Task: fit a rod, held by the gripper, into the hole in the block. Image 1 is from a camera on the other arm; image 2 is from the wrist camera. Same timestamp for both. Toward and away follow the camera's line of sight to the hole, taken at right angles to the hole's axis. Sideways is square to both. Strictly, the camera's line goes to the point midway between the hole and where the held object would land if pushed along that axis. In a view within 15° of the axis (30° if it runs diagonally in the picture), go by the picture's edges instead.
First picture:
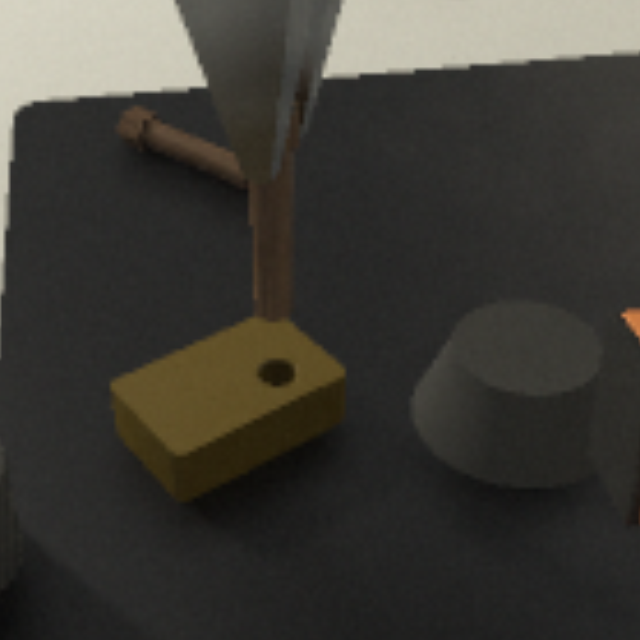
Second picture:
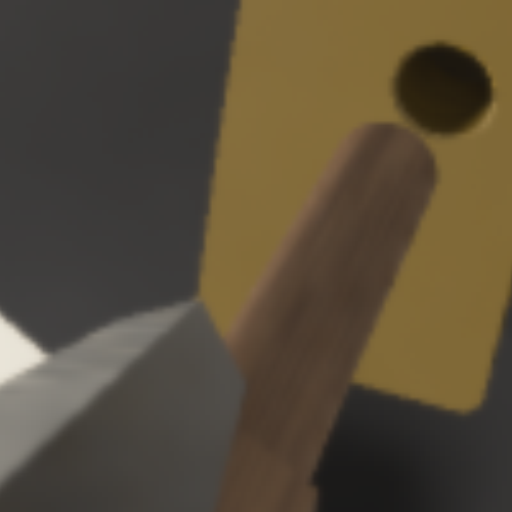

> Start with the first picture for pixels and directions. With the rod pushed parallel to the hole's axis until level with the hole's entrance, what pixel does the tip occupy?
(274, 368)
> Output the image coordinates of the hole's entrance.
(277, 371)
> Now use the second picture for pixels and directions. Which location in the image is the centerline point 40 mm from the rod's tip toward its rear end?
(249, 436)
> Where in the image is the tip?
(386, 169)
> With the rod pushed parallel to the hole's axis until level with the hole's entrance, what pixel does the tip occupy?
(429, 87)
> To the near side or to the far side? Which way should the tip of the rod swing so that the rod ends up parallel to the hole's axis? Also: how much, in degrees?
0°
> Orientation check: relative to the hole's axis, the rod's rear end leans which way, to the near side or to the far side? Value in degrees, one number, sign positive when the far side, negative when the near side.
0
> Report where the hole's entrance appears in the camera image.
(444, 92)
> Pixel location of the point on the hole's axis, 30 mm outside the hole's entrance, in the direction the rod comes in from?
(373, 234)
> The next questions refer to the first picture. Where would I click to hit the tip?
(273, 309)
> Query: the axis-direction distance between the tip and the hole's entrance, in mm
19 mm
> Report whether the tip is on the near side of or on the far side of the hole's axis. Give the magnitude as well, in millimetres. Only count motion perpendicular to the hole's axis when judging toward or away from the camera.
far side, 1 mm
